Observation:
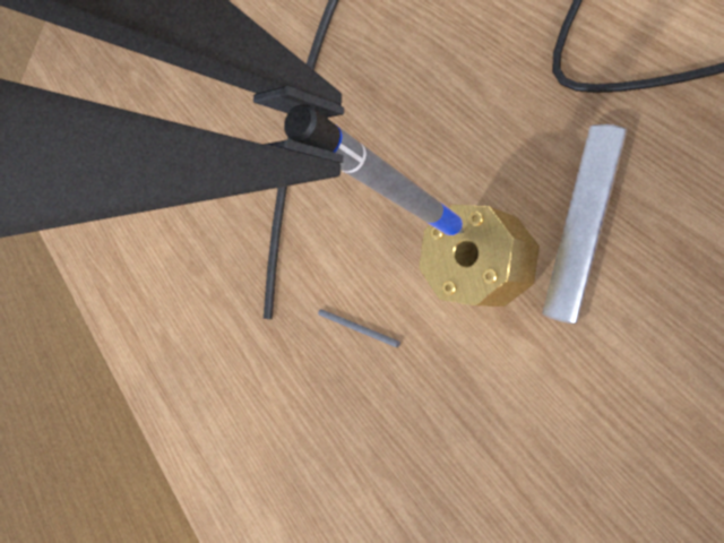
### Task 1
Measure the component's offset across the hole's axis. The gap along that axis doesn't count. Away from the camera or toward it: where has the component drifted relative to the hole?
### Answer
Away from it
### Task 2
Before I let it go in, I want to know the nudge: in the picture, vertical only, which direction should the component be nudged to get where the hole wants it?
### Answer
Down
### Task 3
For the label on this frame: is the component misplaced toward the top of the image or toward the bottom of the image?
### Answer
Top
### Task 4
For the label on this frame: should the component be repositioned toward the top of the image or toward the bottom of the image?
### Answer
Bottom
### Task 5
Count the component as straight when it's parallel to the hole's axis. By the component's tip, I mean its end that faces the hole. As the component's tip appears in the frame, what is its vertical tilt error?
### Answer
Tip tilted down
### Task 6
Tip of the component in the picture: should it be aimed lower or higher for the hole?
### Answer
higher
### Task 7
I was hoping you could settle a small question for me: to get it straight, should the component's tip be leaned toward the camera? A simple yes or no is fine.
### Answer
Yes
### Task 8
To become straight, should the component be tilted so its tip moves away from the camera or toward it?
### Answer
It should be tilted so its tip moves toward the camera.
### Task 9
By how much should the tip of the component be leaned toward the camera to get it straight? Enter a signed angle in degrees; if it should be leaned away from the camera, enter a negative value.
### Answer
8°
